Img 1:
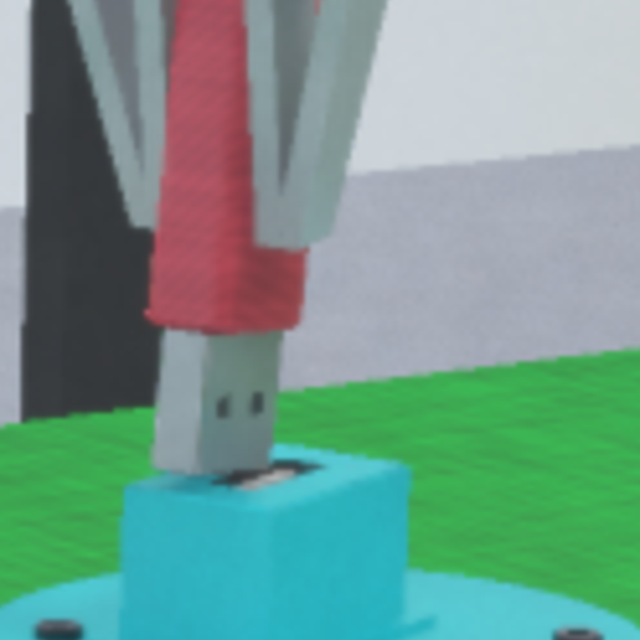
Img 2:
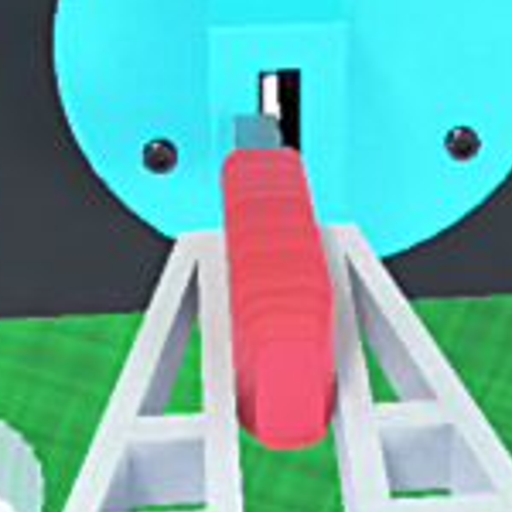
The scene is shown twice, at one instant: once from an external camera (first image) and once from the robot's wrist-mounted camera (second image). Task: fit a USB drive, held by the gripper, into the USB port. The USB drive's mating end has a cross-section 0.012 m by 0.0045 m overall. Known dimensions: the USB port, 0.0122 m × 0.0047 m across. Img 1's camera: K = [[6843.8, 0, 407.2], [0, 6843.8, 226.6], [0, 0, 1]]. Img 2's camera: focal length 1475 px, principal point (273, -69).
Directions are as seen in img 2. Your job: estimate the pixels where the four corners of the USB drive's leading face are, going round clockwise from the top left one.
(233, 113), (276, 111), (278, 217), (236, 219)
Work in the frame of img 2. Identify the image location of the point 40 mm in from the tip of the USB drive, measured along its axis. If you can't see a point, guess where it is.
(283, 354)
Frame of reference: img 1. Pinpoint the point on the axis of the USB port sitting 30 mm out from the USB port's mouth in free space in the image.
(279, 117)
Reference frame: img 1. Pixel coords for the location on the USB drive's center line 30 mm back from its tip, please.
(245, 108)
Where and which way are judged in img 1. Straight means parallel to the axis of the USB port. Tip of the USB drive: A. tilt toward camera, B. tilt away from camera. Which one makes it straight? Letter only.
B
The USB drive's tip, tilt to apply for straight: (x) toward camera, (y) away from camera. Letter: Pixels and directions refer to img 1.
y
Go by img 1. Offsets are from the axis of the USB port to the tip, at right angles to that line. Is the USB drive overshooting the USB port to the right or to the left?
left
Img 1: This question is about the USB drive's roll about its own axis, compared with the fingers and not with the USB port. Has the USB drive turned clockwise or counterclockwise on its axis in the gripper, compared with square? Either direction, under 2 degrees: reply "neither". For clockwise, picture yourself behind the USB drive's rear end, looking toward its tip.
neither
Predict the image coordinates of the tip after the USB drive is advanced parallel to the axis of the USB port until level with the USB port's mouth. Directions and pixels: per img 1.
(210, 479)
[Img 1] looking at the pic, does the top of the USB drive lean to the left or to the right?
right
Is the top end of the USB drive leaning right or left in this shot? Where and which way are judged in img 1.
Right.
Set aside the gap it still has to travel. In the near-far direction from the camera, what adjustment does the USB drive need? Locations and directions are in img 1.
Move it farther from the camera.
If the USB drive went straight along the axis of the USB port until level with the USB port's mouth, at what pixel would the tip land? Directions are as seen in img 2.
(255, 162)
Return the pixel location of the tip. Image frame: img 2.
(256, 165)
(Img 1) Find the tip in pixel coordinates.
(210, 469)
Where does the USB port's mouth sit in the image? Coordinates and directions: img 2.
(280, 121)
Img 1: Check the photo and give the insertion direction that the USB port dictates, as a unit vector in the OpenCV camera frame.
[-0.03, 0.98, 0.18]
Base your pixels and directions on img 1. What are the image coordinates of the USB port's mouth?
(268, 474)
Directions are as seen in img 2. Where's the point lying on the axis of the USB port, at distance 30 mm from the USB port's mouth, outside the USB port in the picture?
(302, 277)
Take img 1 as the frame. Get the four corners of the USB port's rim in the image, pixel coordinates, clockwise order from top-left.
(204, 482), (282, 457), (330, 465), (253, 490)
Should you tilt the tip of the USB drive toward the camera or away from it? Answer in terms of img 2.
toward
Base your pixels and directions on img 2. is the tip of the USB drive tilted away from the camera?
yes
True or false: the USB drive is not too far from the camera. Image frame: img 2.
False
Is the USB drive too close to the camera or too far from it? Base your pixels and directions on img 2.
Too far
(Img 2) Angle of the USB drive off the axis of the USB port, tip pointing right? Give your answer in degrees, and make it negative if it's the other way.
-1
